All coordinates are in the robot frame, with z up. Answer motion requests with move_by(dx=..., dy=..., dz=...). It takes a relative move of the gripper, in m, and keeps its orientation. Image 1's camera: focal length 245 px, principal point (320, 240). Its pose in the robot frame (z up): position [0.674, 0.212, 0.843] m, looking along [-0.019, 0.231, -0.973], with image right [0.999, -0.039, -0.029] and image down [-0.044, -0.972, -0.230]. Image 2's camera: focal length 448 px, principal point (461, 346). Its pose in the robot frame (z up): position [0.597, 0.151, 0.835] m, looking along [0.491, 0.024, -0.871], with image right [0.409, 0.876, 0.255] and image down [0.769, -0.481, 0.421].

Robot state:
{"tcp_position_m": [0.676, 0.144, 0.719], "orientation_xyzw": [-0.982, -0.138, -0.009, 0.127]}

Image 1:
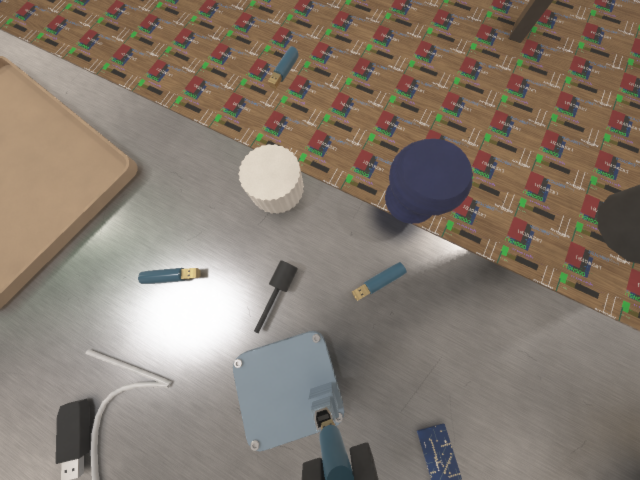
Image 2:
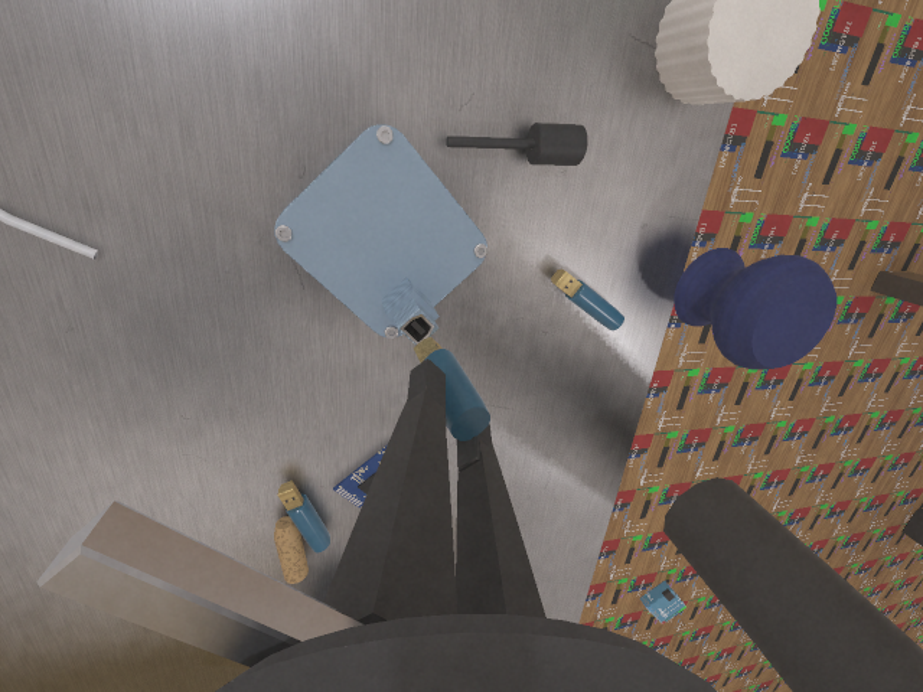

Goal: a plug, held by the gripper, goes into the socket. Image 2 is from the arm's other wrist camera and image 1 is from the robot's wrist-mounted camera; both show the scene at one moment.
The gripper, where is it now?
[0.676, 0.144, 0.719]

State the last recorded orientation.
[-0.982, -0.138, -0.009, 0.127]

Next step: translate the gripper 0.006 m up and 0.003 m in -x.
move_by(dx=-0.003, dy=0.000, dz=0.006)
